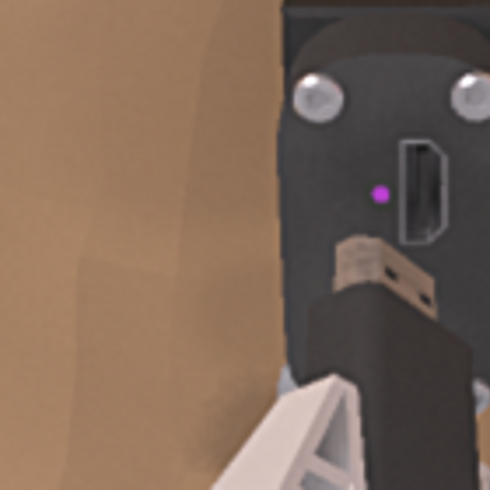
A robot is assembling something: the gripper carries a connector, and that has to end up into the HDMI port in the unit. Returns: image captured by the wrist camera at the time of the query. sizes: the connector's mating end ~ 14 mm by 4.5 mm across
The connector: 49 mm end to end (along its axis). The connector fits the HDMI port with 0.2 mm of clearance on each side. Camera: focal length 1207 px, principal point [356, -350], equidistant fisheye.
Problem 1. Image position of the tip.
[391, 265]
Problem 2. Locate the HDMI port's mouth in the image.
[423, 193]
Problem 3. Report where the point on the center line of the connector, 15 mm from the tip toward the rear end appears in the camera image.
[392, 373]
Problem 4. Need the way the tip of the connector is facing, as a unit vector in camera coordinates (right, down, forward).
[0.01, -0.39, 0.92]
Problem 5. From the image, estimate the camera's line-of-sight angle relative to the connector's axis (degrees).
52.0
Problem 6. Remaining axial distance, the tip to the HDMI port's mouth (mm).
18 mm
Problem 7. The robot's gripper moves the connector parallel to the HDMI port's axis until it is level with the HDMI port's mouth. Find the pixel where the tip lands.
[392, 193]
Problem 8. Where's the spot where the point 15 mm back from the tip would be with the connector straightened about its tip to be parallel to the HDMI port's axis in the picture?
[390, 339]
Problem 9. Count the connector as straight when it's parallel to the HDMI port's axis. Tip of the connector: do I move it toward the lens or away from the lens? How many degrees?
Away from the lens, 20.1°
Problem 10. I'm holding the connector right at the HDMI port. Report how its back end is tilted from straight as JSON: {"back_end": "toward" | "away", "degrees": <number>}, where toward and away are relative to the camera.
{"back_end": "away", "degrees": 20.1}
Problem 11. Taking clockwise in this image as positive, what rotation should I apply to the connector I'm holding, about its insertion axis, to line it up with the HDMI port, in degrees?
+37.6°
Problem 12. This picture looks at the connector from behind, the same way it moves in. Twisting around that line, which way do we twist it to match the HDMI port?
Clockwise.
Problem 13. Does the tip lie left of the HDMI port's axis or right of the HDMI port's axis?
Left
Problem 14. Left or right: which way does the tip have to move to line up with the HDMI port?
Right
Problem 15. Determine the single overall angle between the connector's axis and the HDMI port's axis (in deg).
20.1
